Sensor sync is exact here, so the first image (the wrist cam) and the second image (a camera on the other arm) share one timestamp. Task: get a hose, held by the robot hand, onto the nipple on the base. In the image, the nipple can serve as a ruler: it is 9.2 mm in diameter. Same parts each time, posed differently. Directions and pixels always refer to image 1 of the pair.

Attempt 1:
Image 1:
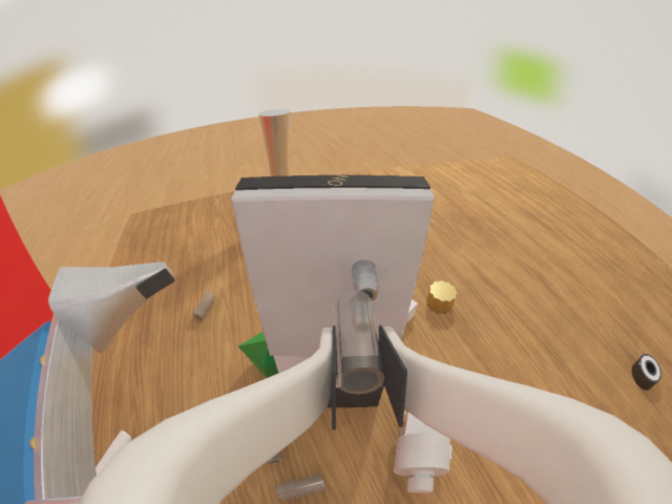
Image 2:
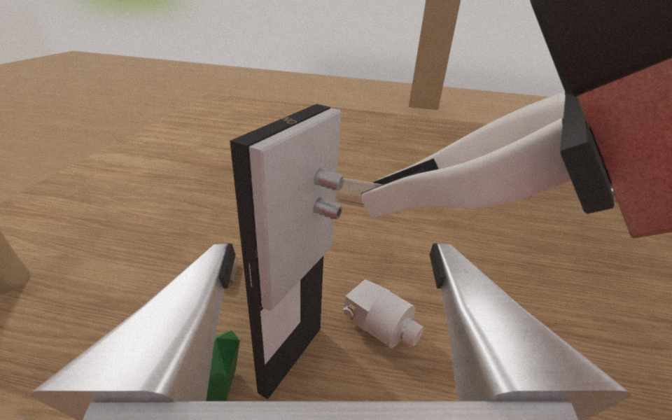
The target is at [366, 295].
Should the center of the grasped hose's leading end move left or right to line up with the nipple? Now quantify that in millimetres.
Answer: right, 5.2 mm
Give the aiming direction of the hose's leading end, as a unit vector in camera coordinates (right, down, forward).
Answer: [-0.03, -0.50, 0.87]

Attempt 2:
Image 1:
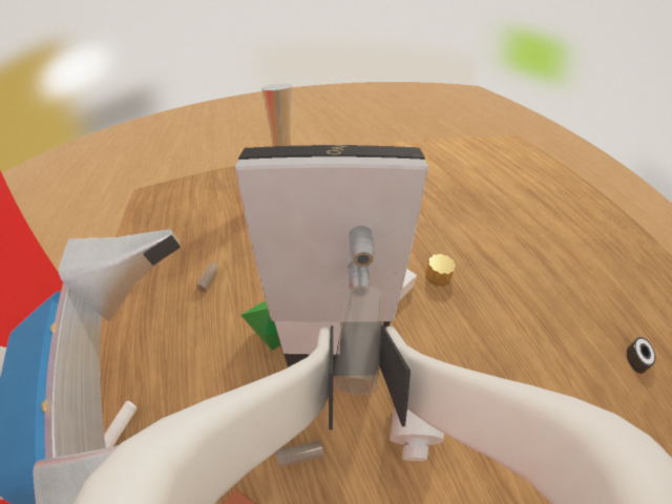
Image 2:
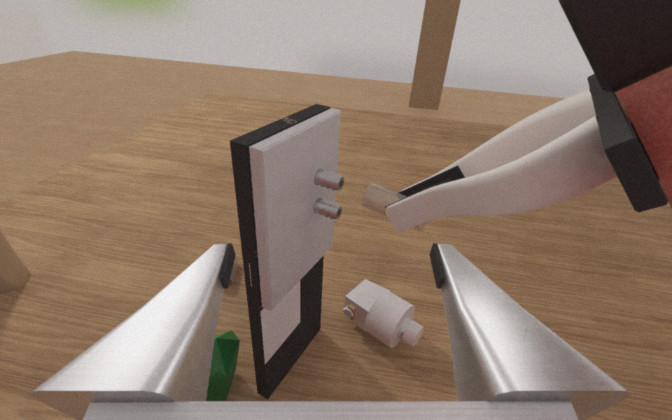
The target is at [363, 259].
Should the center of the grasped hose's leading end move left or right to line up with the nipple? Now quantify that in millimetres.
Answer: right, 0.3 mm
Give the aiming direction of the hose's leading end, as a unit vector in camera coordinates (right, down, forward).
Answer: [0.16, -0.65, 0.74]

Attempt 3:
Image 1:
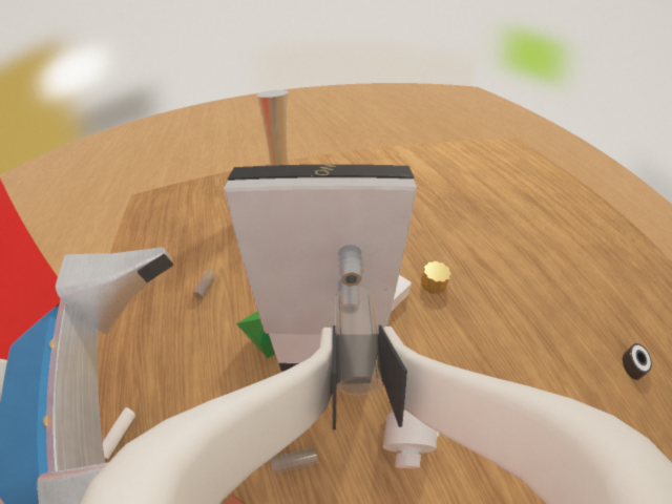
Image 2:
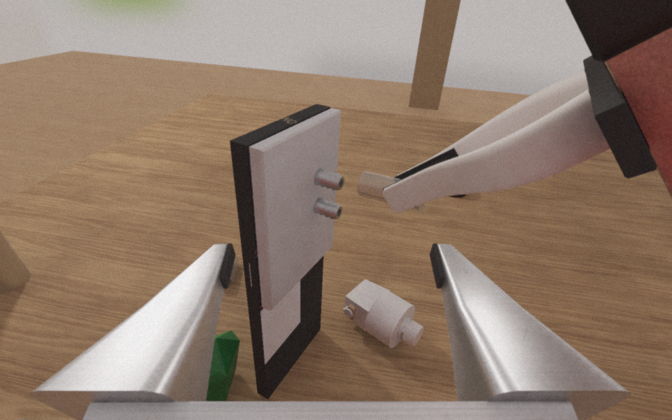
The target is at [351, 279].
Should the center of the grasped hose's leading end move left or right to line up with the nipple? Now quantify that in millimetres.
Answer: left, 0.5 mm
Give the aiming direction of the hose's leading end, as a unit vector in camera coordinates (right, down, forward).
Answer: [-0.01, -0.63, 0.78]

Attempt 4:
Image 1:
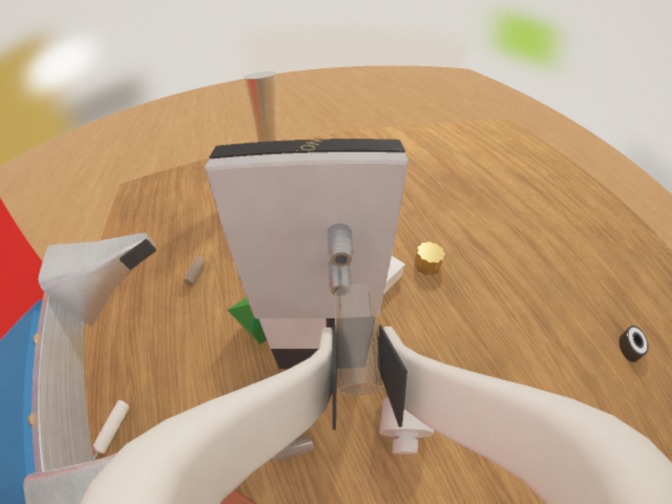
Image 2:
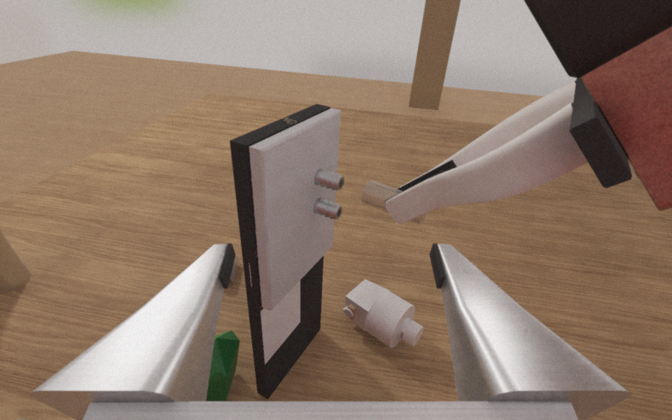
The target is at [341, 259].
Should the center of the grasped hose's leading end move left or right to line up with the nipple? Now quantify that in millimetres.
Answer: left, 3.3 mm
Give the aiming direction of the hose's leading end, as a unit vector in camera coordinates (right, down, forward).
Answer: [-0.01, -0.74, 0.68]

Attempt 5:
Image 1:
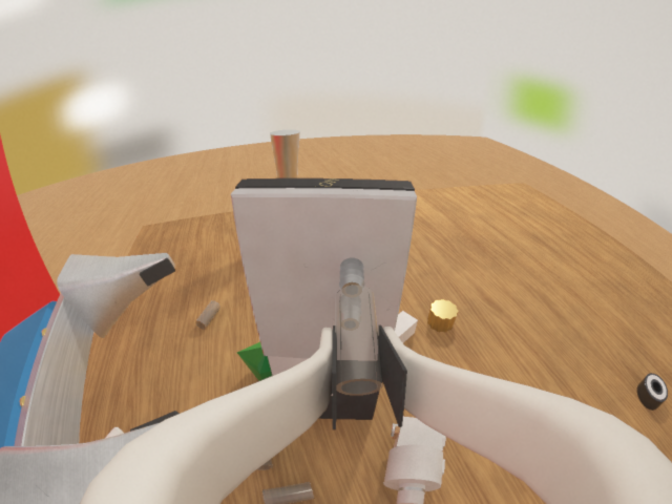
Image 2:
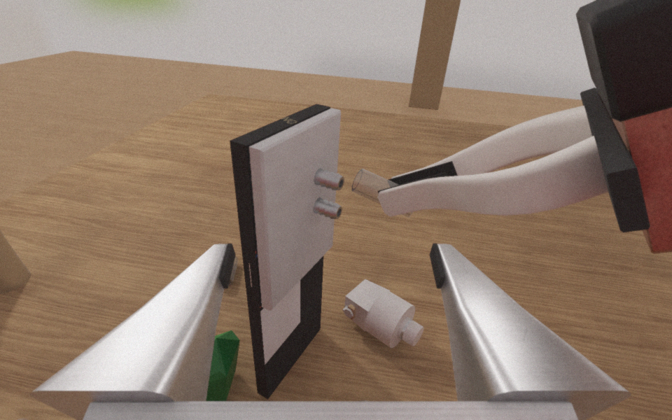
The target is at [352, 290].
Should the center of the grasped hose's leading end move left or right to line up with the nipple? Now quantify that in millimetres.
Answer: left, 0.8 mm
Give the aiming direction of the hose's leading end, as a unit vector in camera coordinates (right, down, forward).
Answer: [0.00, -0.66, 0.75]

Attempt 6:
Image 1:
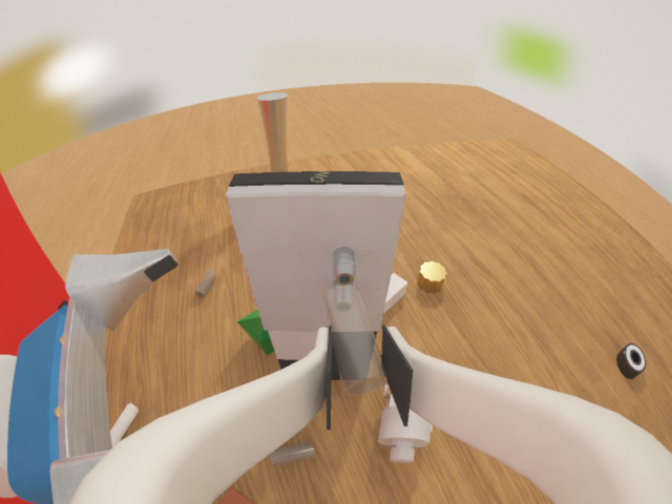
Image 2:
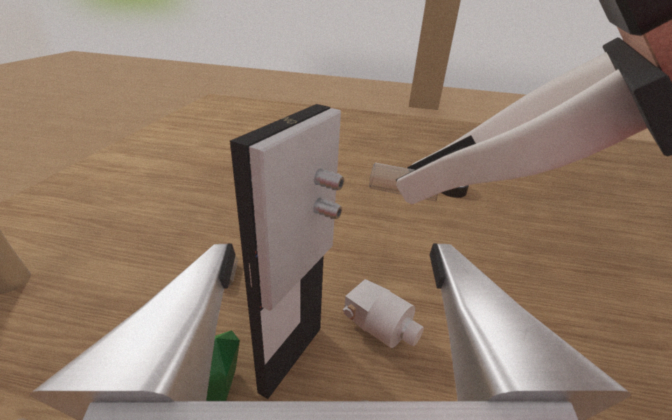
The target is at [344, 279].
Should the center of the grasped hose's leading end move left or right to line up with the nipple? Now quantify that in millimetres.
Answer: right, 1.6 mm
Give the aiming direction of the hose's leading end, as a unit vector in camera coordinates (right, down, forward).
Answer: [-0.21, -0.66, 0.72]
